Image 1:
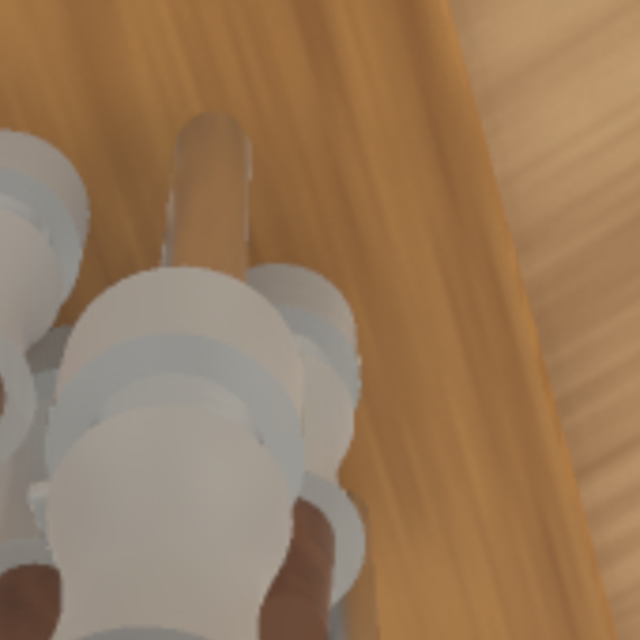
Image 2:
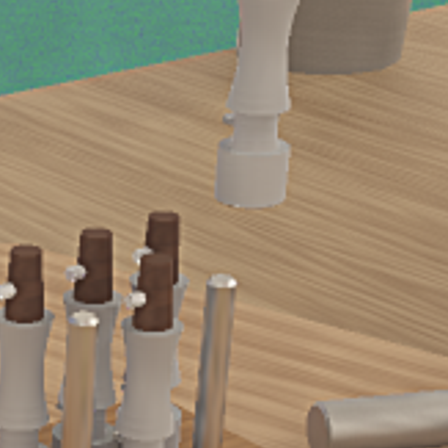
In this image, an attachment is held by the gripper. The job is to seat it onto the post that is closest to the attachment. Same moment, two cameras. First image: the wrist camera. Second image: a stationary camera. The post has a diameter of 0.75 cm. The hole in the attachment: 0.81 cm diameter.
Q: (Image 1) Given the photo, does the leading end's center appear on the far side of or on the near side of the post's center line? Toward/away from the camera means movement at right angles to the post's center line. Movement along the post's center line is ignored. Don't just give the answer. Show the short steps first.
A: Image 1: leading end at [182, 381], post at [196, 350]
Image 2: leading end at [249, 197], post at [222, 278]
Let g be the gap along the axis, d the offset away from image 1's camera, and s the offset to the right in image 1
s ≈ -0.9 mm
In image 1 it looks 2.2 mm out along the axis: 0.37 g + 0.93 d + 0.01 s = 2.2
In image 2 it looks 19.3 mm out along the axis: 0.94 g - 0.12 d - 0.32 s = 19.3
Solving: g = 19.5 mm, d = -5.4 mm
Final answer: Near side
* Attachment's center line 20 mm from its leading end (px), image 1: [170, 505]
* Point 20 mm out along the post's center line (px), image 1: [188, 454]
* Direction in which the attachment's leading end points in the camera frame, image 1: [0.01, -0.51, 0.86]
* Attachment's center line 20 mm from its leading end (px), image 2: [257, 114]
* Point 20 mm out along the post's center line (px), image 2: [229, 198]
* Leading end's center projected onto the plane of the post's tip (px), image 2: [241, 275]
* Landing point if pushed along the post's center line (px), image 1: [191, 284]
